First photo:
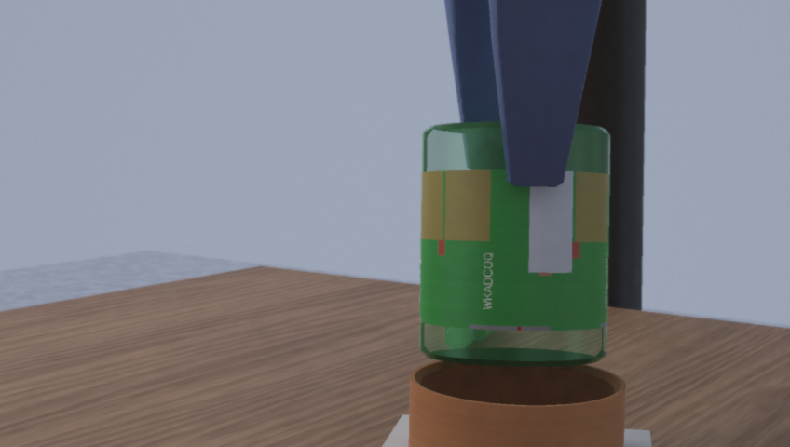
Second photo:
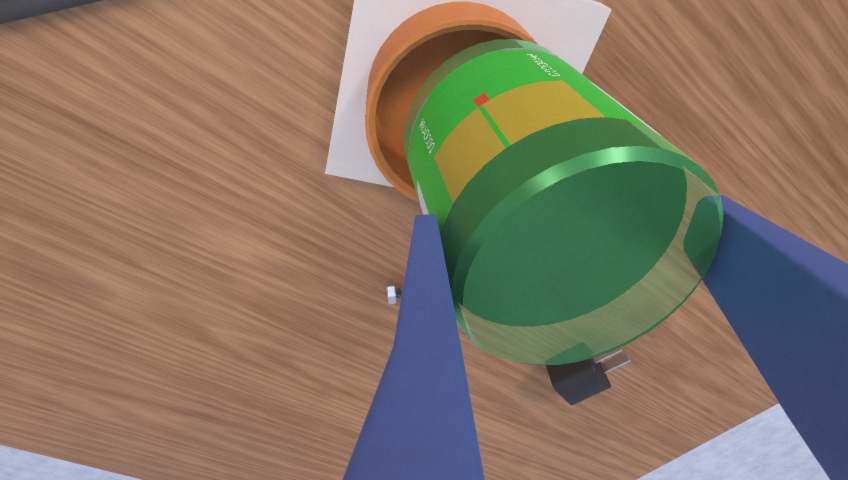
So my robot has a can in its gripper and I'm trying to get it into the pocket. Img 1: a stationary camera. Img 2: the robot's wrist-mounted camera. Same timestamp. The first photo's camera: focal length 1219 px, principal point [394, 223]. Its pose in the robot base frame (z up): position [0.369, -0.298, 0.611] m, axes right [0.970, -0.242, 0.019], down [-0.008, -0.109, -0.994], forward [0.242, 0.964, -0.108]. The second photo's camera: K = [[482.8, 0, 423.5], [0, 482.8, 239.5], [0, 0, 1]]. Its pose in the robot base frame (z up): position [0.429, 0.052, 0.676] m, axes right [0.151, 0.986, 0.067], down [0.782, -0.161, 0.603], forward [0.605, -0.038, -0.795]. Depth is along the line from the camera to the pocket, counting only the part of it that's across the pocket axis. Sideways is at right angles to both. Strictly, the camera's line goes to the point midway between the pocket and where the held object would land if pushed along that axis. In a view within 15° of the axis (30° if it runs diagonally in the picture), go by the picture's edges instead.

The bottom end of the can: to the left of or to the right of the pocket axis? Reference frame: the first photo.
left
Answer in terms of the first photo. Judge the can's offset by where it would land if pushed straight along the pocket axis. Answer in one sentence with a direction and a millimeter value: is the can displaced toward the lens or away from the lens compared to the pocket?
It is displaced 8.4 mm away from the lens.
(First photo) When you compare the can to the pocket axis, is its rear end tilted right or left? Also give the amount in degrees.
left, 0.9°
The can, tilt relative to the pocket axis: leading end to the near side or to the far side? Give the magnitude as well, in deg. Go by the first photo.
near side, 6.1°
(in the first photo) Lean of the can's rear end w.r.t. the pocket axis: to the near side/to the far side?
far side
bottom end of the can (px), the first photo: [512, 356]
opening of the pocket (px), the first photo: [517, 379]
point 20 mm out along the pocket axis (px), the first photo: [519, 317]
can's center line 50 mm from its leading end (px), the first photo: [514, 204]
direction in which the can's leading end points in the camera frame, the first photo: [-0.01, 1.00, 0.00]
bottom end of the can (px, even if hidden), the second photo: [492, 132]
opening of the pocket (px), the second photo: [465, 126]
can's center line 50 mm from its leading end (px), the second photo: [548, 215]
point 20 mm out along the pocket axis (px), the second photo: [474, 153]
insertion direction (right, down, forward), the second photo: [-0.07, -0.60, 0.80]
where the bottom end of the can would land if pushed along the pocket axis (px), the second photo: [490, 125]
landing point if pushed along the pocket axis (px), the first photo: [511, 372]
